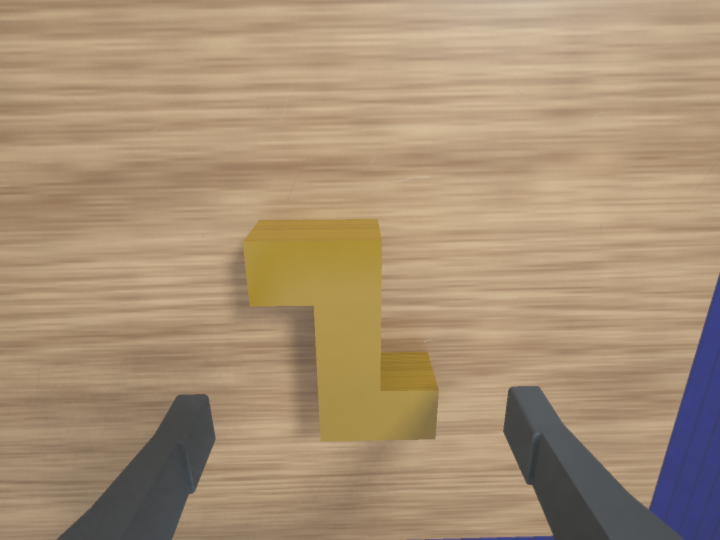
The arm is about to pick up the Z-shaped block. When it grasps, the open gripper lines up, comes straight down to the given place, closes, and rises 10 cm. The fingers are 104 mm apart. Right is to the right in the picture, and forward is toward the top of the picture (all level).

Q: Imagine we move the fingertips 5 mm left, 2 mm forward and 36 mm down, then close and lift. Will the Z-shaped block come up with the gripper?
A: No.
